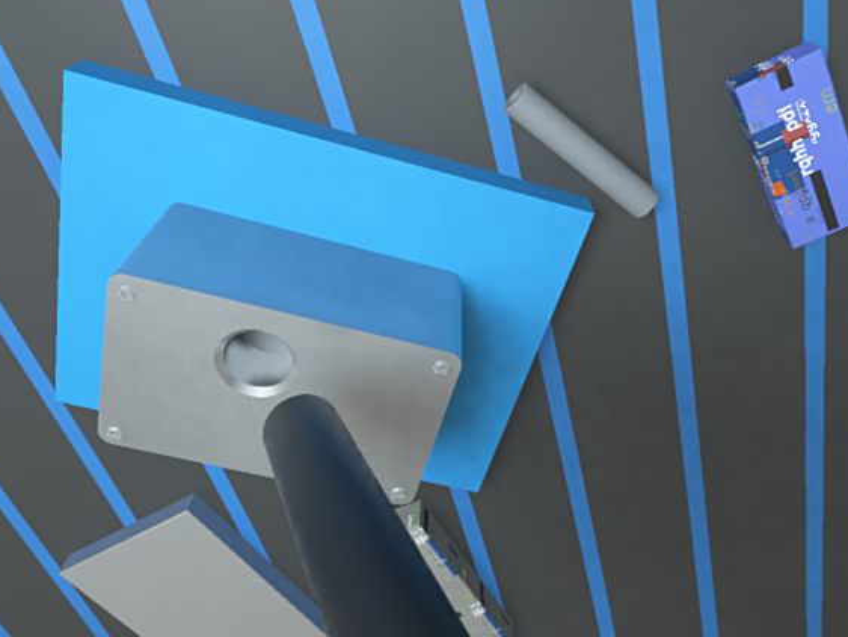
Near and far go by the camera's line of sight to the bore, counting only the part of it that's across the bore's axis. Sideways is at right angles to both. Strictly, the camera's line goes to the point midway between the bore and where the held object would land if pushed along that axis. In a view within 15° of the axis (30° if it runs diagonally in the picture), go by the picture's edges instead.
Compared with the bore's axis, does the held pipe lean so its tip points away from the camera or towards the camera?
away

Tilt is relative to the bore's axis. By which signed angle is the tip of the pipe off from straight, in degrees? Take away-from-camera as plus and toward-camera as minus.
+23°

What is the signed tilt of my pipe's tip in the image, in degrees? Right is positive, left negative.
-16°

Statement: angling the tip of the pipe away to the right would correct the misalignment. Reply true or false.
true

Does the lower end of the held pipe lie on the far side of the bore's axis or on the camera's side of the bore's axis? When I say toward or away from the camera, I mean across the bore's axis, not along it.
camera's side

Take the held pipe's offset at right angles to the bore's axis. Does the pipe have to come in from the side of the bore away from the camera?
No
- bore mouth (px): (256, 363)
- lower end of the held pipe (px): (301, 430)
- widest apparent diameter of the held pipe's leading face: 81 px
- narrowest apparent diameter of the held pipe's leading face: 69 px
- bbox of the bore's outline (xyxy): [221, 335, 291, 391]
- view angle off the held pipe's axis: 27°
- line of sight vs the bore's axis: 40°
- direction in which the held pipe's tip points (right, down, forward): [-0.37, -0.21, 0.90]
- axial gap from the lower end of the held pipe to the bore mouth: 28.3 mm
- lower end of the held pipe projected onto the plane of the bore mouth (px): (320, 363)
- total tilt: 28°
